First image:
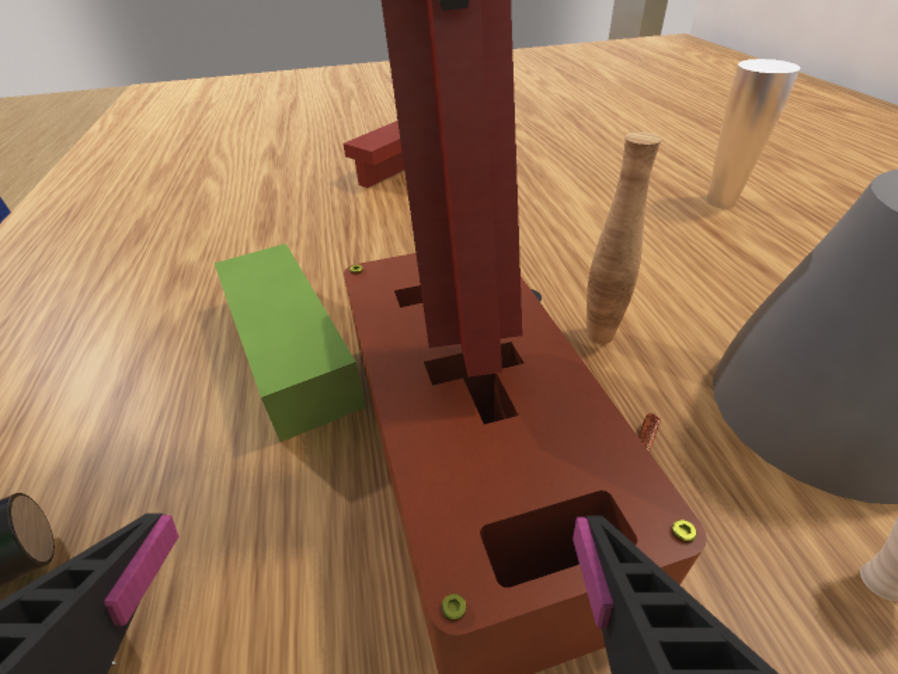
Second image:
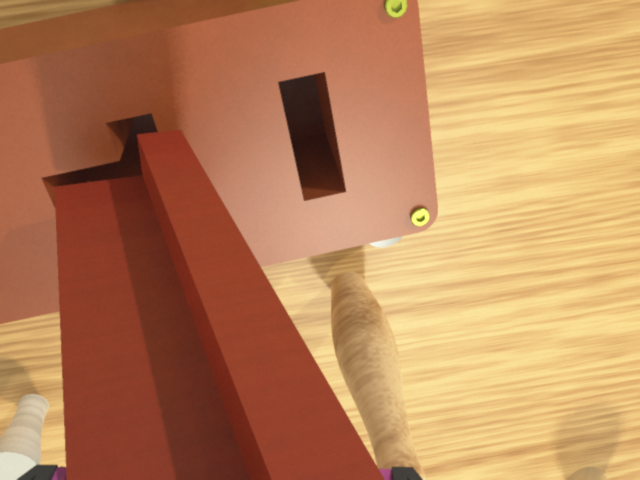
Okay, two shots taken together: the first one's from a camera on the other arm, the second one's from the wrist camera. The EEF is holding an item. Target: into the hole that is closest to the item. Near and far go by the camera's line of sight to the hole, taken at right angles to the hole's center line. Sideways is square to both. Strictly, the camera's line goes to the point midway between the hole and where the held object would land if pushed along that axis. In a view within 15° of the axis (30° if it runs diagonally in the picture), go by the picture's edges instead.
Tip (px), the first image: (477, 349)
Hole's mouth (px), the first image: (483, 383)
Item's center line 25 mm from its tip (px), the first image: (471, 272)
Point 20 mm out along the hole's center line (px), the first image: (484, 335)
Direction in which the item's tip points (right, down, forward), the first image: [0.10, 0.87, 0.48]
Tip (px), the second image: (124, 196)
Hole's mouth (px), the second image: (110, 183)
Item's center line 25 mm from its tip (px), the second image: (136, 242)
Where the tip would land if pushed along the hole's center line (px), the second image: (129, 179)
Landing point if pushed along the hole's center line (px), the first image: (477, 372)
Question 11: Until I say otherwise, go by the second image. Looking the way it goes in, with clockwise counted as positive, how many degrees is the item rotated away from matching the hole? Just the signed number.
+11
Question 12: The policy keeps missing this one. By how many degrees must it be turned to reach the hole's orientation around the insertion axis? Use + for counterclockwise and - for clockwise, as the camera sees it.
11°
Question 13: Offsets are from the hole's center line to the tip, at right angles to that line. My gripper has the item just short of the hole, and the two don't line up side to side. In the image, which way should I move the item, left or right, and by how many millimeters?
Left, 4.1 mm
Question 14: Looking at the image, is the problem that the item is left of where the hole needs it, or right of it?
It's right of it.
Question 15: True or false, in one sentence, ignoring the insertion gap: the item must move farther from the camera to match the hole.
True, it must move farther from the camera.
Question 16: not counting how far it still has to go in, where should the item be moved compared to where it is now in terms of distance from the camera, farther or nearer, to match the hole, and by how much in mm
farther, 3.0 mm
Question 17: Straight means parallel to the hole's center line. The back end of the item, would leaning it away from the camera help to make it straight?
Yes
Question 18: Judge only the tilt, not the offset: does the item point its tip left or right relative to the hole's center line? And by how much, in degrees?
11 degrees left
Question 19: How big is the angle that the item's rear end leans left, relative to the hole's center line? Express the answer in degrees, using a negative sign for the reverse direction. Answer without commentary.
-11
